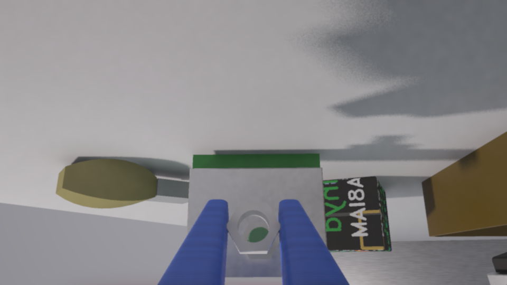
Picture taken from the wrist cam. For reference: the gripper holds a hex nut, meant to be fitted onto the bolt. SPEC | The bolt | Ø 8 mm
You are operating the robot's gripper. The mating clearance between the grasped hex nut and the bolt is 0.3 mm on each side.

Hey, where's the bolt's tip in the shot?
x=259, y=238

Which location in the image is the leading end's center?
x=253, y=230

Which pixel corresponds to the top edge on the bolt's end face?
x=259, y=227

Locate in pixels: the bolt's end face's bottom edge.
x=259, y=250

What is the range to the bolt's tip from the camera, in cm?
12.6 cm

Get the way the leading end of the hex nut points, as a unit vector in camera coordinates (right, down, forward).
[0.00, 0.40, 0.92]

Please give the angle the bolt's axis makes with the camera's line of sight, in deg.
3°

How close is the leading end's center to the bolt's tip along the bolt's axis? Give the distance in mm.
Unclear from nearly end-on: about 13 to 27 mm. A side view would help.

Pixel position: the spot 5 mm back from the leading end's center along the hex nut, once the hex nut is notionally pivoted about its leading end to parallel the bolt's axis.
x=253, y=229

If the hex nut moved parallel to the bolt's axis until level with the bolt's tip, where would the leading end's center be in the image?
x=254, y=234

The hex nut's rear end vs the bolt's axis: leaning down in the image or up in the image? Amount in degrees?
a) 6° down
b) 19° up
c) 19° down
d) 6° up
d

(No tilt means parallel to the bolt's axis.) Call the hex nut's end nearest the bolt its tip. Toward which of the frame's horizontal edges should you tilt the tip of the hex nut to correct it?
Toward the top edge

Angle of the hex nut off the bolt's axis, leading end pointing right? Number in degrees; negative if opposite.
-1

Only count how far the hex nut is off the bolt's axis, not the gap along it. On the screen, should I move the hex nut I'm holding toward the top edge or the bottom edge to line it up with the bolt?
bottom

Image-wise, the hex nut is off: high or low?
High

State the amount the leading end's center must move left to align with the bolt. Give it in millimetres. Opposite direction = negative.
-2

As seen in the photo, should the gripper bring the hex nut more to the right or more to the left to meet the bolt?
It should bring it more to the right.
